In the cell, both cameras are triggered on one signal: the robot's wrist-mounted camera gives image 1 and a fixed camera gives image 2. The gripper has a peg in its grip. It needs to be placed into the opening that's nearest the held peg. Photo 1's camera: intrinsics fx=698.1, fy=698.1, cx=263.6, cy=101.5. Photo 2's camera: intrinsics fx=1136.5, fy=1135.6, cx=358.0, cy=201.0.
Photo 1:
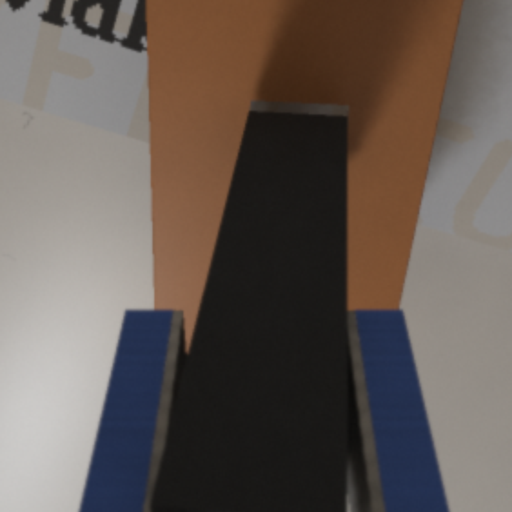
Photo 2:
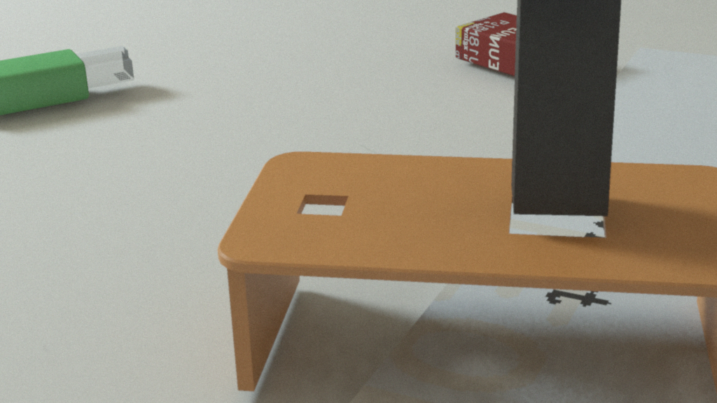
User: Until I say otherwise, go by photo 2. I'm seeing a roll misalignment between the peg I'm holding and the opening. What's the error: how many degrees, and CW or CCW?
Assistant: 3° CCW

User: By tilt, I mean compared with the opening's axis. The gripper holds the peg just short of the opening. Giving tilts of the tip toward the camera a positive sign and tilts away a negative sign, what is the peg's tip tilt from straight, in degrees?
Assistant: +6°

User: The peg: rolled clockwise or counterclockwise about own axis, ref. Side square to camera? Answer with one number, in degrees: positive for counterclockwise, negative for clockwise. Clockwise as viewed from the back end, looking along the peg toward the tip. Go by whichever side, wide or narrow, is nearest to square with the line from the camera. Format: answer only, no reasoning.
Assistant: +4
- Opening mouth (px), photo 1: [296, 145]
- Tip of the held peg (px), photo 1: [296, 154]
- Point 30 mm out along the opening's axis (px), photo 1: [306, 271]
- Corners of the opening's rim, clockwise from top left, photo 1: [250, 100], [351, 105], [339, 187], [245, 182]
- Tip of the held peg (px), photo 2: [557, 200]
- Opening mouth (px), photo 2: [557, 214]
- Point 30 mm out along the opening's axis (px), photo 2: [565, 50]
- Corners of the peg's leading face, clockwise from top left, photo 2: [511, 184], [598, 186], [608, 216], [513, 214]
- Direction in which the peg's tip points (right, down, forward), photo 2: [0.01, 0.94, 0.33]
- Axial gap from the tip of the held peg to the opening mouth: 2.8 mm
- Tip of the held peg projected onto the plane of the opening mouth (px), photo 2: [556, 214]
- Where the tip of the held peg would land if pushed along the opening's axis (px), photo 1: [296, 145]

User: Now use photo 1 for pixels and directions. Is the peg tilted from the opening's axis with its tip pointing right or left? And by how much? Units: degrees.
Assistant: 6 deg right

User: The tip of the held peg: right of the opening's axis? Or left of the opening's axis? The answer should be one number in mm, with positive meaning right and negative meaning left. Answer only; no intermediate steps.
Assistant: -0.1

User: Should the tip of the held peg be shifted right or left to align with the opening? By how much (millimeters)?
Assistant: 0.1 mm right
